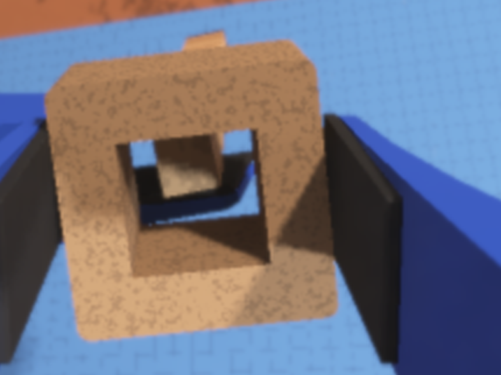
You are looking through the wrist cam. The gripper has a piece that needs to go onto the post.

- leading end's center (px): (192, 162)
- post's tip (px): (186, 164)
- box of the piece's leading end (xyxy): [65, 37, 316, 280]
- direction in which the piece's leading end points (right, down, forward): [0.03, -0.15, 0.99]
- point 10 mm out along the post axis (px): (182, 185)
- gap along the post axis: 1.2 mm
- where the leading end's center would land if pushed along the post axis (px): (193, 159)
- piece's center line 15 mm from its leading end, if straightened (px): (187, 195)
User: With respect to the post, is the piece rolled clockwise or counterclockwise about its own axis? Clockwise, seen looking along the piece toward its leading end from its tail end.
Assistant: clockwise
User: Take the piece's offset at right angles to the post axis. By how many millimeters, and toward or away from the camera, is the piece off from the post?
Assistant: 0.9 mm toward the camera.
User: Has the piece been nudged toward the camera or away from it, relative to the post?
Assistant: Toward it
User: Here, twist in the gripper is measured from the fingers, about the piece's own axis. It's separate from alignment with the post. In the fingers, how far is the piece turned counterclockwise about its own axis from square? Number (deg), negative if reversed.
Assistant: 5.9
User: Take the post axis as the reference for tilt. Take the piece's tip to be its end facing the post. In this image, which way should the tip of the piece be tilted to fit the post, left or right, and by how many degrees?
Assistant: Right, 3.0 degrees
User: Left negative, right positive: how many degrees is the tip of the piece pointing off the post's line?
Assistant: -3.0°
